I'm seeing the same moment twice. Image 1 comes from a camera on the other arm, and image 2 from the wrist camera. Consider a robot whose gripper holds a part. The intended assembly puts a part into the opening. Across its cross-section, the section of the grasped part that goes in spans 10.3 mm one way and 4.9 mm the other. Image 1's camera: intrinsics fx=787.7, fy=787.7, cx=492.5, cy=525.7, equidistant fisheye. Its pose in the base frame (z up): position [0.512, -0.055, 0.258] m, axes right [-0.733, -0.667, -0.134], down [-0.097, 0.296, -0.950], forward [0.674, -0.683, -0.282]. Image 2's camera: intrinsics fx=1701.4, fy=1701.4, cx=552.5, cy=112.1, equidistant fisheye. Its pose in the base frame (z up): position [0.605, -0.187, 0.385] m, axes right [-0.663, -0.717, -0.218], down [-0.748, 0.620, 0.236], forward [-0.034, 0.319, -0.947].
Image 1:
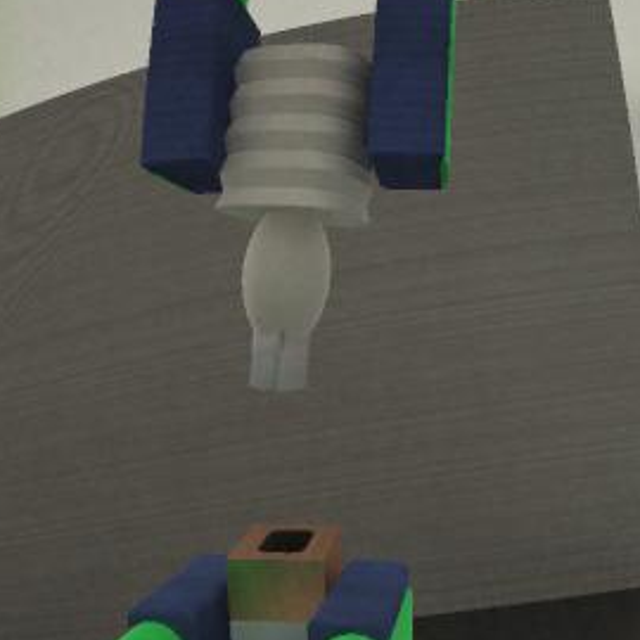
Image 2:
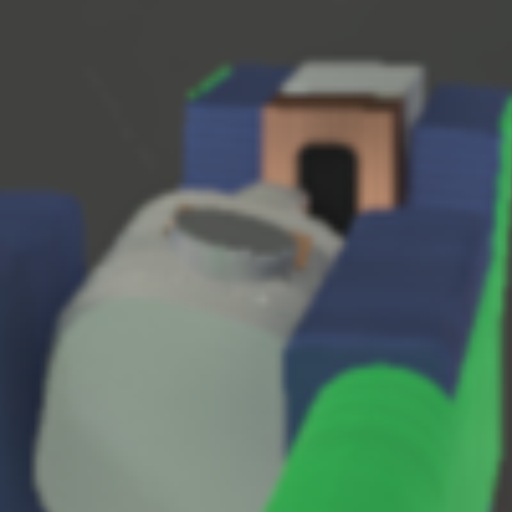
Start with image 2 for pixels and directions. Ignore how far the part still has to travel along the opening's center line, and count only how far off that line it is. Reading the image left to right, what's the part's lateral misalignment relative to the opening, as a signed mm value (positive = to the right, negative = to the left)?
-1.3 mm
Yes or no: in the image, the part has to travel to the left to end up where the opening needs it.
No
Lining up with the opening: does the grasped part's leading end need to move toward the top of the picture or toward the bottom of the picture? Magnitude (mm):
down, 2.5 mm
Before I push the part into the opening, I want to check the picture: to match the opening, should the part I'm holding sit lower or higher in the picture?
lower
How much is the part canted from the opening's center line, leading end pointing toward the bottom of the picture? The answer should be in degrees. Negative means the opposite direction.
0
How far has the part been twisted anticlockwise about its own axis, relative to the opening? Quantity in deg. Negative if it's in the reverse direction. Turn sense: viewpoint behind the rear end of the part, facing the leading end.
-14
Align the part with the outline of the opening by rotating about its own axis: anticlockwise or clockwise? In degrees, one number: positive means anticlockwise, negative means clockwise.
14
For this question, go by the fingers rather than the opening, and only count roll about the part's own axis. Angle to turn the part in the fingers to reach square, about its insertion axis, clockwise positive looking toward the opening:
-14°
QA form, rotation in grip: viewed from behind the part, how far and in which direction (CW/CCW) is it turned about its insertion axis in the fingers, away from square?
14° CW
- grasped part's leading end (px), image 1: (278, 388)
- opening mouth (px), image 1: (287, 540)
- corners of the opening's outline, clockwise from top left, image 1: (274, 529), (314, 530), (301, 552), (257, 551)
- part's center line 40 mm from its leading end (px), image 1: (306, 110)
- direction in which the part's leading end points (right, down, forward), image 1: [-0.11, 0.96, 0.24]
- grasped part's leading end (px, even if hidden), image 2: (271, 236)
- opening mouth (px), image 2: (328, 199)
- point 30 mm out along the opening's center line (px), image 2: (267, 293)
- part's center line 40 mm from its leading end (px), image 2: (193, 406)
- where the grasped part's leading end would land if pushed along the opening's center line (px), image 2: (314, 175)
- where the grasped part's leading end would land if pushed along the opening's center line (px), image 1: (281, 535)
